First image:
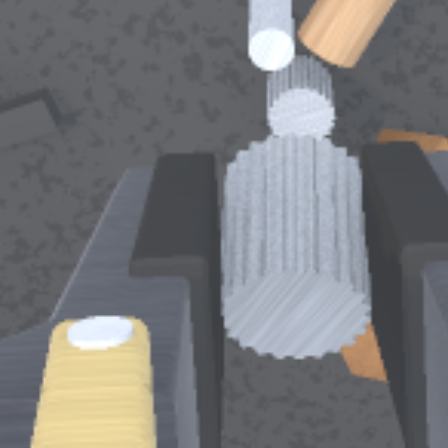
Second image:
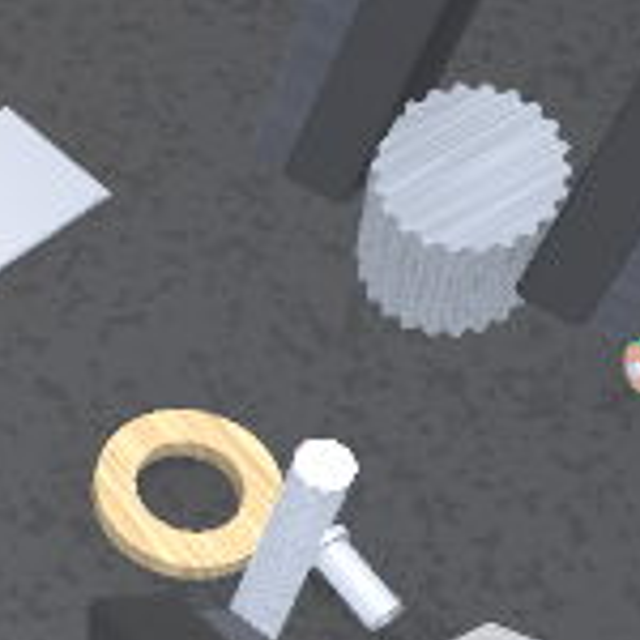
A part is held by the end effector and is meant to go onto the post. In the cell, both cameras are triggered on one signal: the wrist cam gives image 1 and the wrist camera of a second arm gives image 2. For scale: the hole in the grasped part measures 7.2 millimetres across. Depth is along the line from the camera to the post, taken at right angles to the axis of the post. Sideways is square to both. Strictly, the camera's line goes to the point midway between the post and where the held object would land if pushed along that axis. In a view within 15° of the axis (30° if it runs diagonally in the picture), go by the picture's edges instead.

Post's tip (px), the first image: (271, 50)
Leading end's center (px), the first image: (294, 180)
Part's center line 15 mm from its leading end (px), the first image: (294, 281)
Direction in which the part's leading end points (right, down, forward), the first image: [0.03, -0.68, 0.73]
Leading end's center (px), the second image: (446, 257)
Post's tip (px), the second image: (325, 463)
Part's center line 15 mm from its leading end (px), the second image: (464, 190)
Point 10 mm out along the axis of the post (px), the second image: (347, 415)
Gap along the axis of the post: 39.5 mm
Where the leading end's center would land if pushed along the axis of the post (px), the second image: (344, 473)
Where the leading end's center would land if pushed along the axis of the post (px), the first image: (287, 48)
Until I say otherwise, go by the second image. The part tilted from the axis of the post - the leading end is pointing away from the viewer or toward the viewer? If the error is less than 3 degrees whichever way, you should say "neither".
Away
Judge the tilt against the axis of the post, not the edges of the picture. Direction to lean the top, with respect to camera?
Away from the camera.
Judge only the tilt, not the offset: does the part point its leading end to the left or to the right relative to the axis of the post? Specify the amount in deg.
Right, 4 degrees
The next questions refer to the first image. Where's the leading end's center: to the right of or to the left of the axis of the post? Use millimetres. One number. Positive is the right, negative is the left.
2.4
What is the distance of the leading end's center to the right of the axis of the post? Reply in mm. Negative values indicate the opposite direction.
2.4
